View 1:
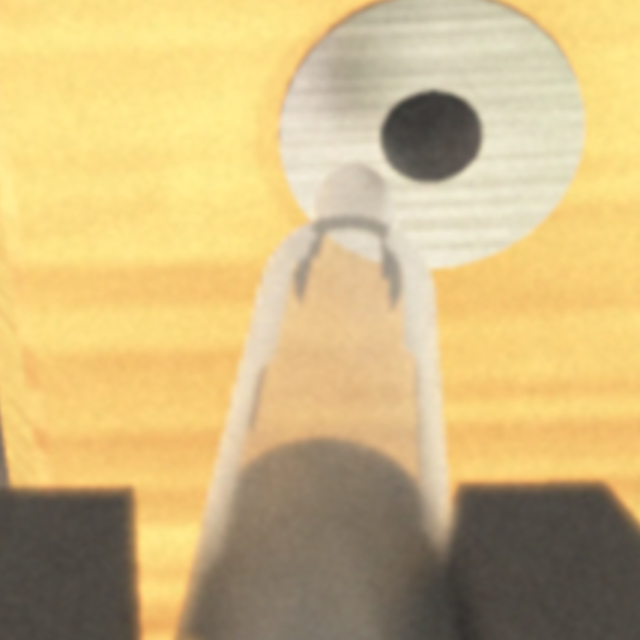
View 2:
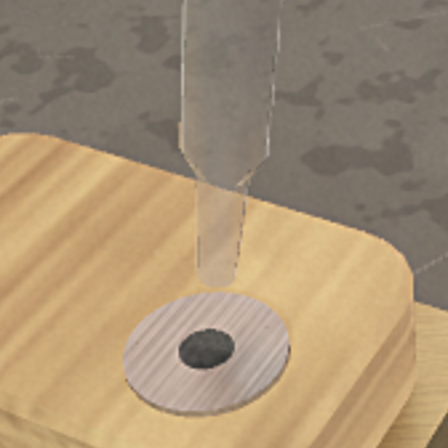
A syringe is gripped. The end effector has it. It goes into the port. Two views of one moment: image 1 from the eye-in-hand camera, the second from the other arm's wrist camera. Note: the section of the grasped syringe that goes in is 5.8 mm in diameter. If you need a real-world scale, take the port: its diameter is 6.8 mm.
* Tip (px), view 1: (354, 199)
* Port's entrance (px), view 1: (431, 137)
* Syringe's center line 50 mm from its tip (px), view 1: (320, 602)
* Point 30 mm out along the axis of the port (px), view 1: (480, 395)
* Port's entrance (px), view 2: (206, 348)
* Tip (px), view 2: (216, 273)
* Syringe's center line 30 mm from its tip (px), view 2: (230, 55)
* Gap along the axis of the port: 7.6 mm
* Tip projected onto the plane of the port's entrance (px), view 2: (226, 319)
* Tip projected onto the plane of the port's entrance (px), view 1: (349, 146)
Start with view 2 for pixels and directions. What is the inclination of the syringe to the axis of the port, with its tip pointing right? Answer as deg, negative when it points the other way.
-11
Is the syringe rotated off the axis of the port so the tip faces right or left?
Left
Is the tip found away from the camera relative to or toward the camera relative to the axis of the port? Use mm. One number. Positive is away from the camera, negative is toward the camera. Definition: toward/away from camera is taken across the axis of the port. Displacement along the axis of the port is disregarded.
+4.2
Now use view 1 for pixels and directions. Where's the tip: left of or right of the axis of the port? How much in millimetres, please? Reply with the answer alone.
Left, 5.3 mm
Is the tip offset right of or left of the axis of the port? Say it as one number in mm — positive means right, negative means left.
-5.3
